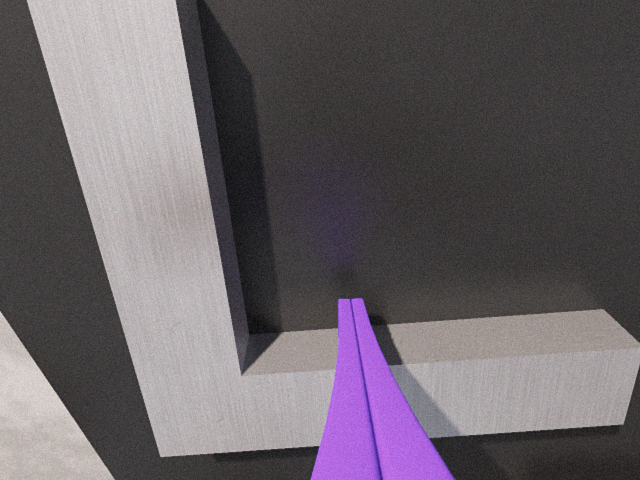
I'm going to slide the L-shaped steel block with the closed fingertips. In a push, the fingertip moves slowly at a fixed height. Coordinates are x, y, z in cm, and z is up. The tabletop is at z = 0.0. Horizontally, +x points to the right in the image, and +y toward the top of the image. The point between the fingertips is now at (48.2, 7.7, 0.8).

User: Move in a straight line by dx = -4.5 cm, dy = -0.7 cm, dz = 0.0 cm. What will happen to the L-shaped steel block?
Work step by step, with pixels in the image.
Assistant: The push goes from (350, 310) to (171, 336).
In the image, it goes mostly left.
The center of mass is at (305, 316).
The push's line passes through the center of mass.
Pushing left, through the center of mass, slides it with almost no turn.
Answer: It slides along with almost no turn.

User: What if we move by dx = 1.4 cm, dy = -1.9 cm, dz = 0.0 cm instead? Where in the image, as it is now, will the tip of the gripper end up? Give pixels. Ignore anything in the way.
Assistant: (401, 369)
